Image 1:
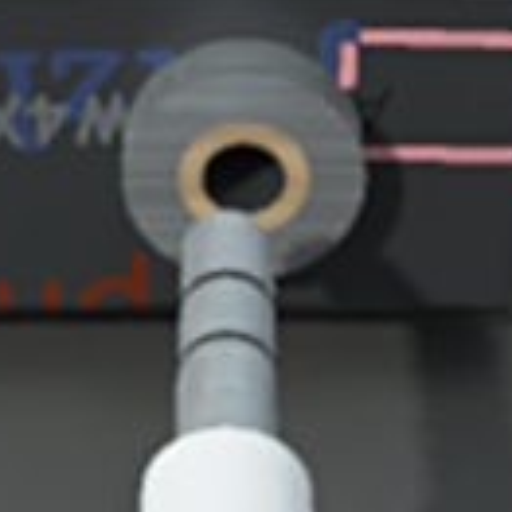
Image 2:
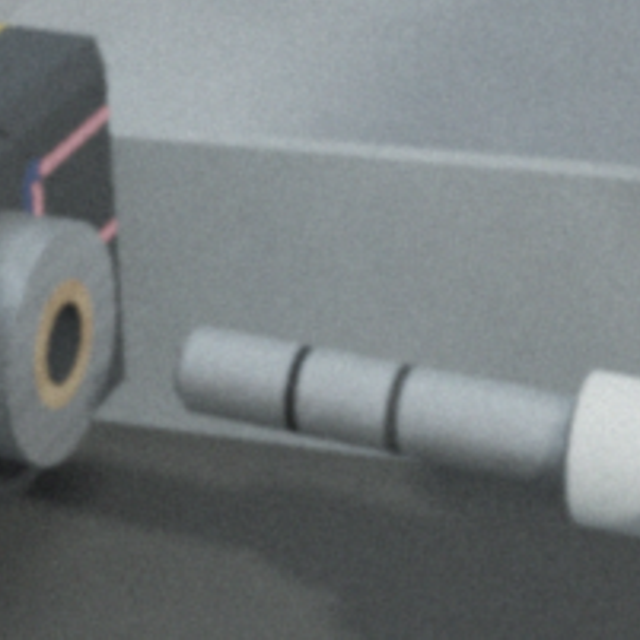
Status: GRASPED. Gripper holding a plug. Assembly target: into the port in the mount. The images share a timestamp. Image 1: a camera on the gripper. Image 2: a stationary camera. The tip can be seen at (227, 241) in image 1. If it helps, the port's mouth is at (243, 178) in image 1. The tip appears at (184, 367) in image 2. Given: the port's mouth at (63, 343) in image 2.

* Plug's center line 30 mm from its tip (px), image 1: (227, 495)
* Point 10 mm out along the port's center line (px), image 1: (244, 245)
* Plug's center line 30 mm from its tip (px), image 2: (588, 447)
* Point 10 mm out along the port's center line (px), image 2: (183, 367)
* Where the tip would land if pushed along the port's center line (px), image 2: (56, 341)
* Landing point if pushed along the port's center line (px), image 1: (227, 170)

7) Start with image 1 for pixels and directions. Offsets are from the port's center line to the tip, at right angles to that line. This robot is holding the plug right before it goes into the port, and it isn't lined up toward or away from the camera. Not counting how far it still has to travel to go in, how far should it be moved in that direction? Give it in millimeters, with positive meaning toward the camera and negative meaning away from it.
-1 mm

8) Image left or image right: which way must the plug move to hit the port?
Image right

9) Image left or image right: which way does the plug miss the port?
Image left

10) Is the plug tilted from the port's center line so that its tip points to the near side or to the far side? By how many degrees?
0.0 degrees
